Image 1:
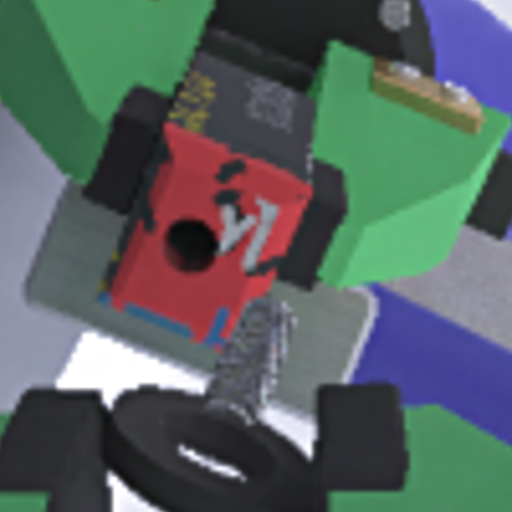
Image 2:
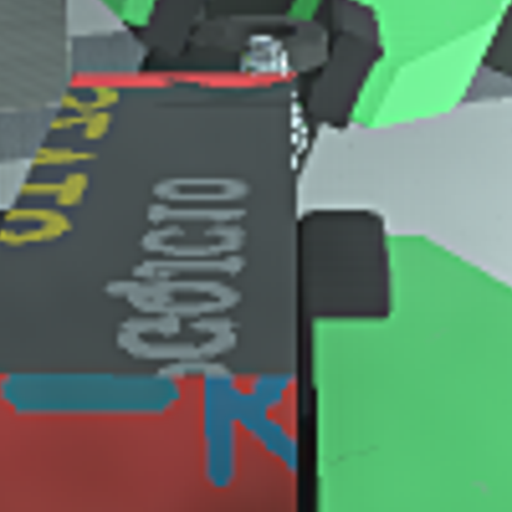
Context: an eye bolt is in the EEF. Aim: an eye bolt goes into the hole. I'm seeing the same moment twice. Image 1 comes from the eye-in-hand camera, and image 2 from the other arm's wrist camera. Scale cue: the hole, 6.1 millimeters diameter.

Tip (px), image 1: (266, 321)
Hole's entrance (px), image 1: (190, 246)
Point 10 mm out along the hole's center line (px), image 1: (183, 272)
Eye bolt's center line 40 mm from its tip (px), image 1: (198, 493)
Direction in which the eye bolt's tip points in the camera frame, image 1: [0.13, -0.30, 0.94]
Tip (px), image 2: (280, 137)
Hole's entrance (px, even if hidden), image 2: (176, 192)
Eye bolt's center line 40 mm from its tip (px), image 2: (255, 31)
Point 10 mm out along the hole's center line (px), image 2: (184, 153)
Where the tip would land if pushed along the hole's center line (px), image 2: (276, 242)
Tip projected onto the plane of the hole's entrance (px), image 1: (275, 239)
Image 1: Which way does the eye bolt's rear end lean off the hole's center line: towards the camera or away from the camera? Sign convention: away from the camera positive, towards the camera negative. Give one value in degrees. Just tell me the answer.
0
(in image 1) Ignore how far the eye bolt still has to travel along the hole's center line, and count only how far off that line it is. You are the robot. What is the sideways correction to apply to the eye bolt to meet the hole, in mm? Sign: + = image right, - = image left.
-8 mm
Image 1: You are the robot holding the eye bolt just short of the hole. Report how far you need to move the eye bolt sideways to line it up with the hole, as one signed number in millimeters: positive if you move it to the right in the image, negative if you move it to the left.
-8 mm
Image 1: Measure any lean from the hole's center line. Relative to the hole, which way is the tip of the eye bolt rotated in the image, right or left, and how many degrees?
Right, 5 degrees
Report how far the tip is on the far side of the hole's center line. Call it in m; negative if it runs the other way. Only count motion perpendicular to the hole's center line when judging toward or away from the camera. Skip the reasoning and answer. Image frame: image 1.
-0.002
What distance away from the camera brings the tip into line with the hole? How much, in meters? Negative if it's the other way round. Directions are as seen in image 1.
+0.002
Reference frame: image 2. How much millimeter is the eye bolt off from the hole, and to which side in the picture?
8 mm to the right
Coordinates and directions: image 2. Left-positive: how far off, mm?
-8 mm
